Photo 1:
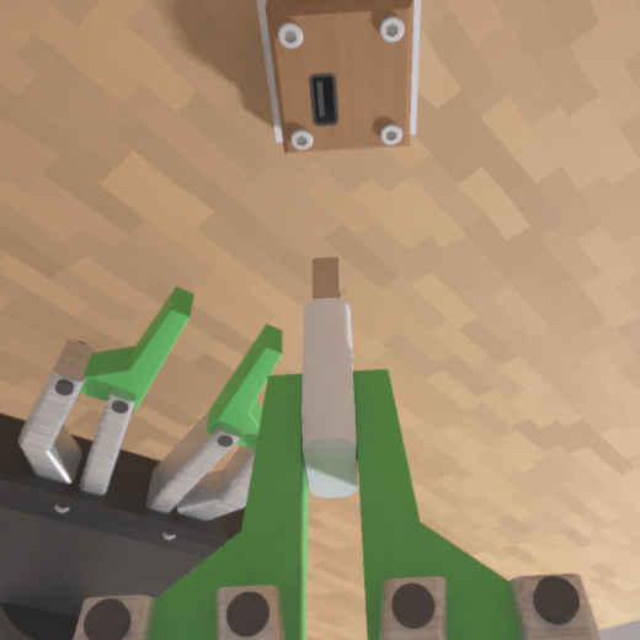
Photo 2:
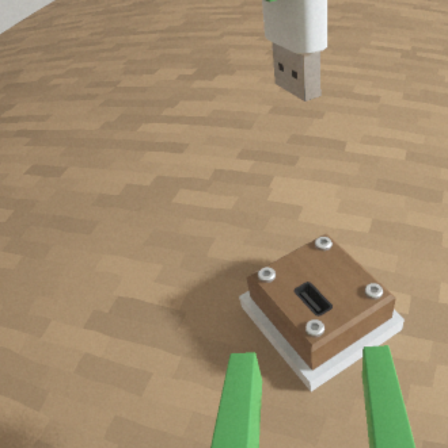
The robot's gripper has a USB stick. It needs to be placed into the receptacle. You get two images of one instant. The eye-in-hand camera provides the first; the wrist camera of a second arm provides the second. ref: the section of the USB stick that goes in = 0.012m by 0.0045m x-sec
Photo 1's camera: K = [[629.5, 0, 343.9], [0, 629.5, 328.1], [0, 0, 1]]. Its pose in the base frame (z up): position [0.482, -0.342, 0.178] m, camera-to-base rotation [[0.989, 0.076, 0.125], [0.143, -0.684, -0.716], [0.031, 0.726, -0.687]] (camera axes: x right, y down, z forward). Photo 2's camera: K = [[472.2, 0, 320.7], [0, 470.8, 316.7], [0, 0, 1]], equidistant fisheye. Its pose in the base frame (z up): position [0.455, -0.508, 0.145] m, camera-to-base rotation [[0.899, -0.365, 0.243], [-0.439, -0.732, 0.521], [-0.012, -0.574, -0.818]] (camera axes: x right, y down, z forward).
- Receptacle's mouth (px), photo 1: (324, 100)
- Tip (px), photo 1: (327, 282)
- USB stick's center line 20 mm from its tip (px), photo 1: (329, 368)
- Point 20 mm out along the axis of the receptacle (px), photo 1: (324, 139)
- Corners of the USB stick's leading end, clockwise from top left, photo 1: (312, 257), (338, 255), (342, 305), (317, 306)
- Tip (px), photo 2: (297, 90)
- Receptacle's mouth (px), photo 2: (313, 298)
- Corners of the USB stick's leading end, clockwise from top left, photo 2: (274, 84), (290, 78), (321, 96), (304, 102)
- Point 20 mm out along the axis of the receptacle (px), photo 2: (311, 258)
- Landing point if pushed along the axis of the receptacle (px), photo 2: (307, 292)
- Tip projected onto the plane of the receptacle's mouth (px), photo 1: (324, 88)
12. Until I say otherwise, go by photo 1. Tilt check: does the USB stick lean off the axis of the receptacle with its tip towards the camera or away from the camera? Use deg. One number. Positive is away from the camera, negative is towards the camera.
0
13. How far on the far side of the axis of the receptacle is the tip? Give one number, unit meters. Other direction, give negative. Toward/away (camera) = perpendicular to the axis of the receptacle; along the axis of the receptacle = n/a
-0.0032
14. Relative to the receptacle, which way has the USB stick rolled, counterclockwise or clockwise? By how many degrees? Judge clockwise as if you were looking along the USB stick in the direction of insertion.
0°
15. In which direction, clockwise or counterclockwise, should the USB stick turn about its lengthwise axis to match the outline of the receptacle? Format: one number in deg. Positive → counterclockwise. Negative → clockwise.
0
